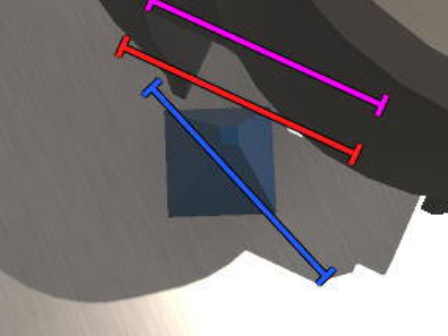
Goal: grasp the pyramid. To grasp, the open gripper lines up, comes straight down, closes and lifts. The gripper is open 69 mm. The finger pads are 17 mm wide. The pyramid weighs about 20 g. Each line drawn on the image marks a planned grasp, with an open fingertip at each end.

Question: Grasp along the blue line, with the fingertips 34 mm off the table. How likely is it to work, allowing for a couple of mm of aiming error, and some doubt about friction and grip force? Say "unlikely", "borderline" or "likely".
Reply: likely
